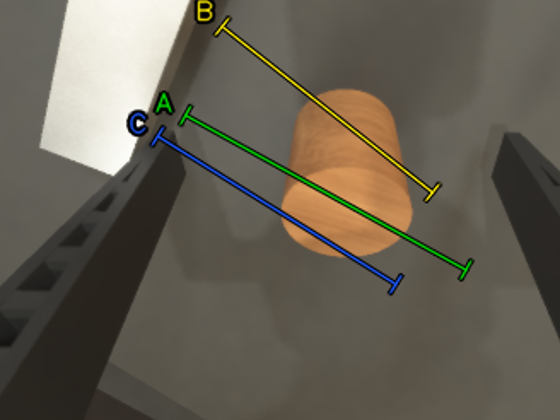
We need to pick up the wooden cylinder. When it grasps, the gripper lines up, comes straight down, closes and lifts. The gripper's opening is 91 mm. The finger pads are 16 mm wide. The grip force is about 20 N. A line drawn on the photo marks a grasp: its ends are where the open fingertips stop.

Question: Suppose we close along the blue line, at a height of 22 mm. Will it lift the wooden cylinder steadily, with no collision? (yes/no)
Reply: no
